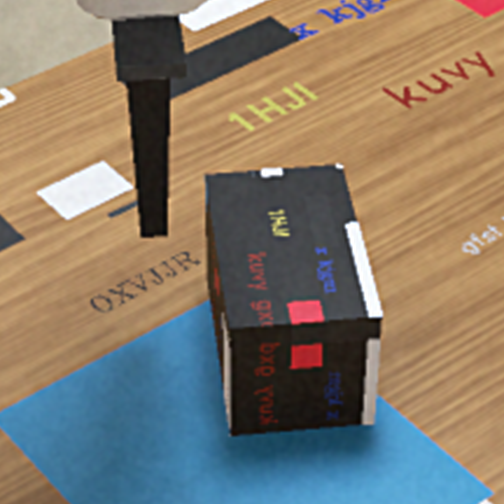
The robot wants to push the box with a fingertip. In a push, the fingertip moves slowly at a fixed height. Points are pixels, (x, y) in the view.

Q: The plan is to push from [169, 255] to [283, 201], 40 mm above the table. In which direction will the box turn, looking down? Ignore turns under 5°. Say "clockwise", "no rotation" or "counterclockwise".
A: clockwise
